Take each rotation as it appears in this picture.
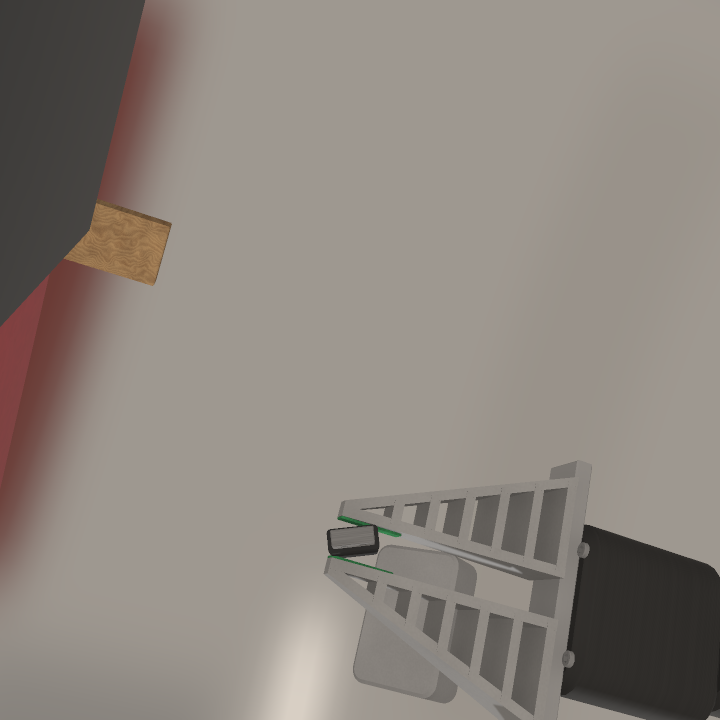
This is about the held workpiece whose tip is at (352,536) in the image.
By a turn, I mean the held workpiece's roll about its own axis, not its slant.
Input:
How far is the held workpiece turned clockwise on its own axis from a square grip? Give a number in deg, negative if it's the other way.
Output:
-20
